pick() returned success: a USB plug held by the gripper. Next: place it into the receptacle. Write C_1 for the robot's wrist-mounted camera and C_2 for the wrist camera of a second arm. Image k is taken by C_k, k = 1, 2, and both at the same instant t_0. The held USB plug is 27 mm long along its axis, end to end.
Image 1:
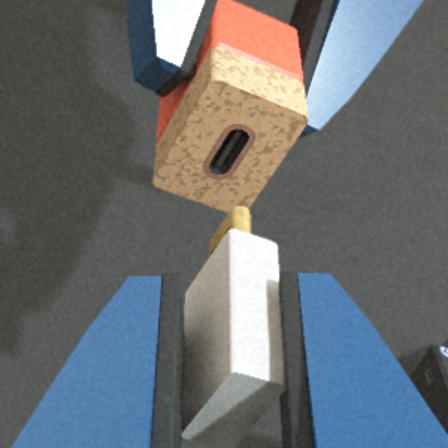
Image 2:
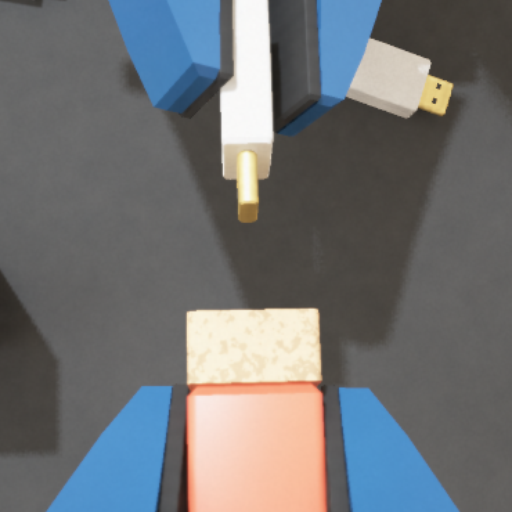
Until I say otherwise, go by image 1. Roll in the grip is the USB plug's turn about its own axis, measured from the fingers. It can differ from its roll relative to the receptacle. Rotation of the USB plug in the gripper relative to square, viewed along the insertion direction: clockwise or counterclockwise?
Clockwise
